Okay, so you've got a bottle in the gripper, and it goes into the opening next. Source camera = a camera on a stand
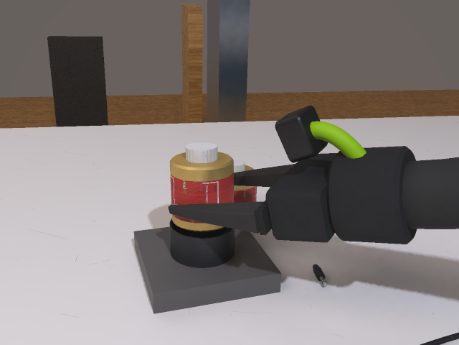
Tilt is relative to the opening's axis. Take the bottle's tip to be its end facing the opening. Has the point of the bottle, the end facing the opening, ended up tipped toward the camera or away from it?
Toward the camera

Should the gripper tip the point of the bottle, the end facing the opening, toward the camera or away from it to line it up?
Away from it
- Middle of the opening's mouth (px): [202, 222]
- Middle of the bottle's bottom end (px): [203, 219]
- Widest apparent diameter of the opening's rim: 63 px
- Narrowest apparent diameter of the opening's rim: 28 px
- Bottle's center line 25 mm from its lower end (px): [202, 195]
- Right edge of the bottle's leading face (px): [231, 218]
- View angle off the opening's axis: 63.3 degrees
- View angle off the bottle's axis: 66.7 degrees
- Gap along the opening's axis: 0.0031 m
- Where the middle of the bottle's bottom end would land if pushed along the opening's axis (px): [203, 222]
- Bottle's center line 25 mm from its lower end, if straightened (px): [203, 196]
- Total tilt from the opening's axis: 3.3 degrees
